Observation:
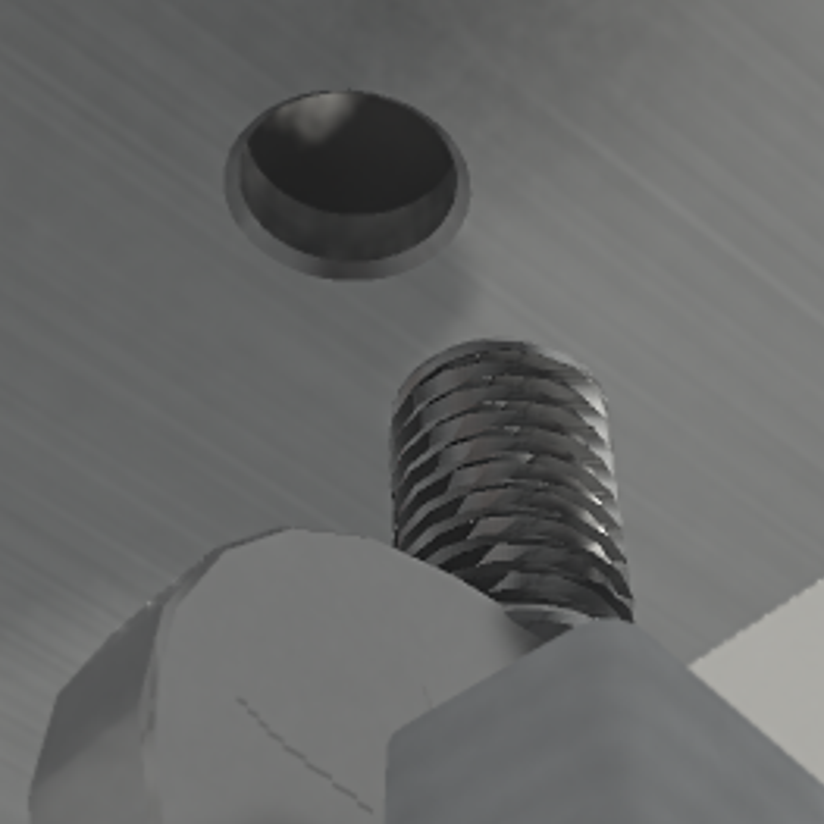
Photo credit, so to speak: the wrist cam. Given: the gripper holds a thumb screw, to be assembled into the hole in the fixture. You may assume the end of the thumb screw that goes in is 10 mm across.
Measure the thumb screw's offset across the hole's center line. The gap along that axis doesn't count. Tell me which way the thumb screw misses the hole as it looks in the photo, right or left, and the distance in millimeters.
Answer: Right, 7.4 millimeters

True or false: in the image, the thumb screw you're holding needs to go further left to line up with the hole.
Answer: True

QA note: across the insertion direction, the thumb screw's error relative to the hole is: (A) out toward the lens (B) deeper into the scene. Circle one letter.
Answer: B

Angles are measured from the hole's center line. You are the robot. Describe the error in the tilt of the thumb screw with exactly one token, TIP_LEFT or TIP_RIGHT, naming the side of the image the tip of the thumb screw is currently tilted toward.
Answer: TIP_LEFT
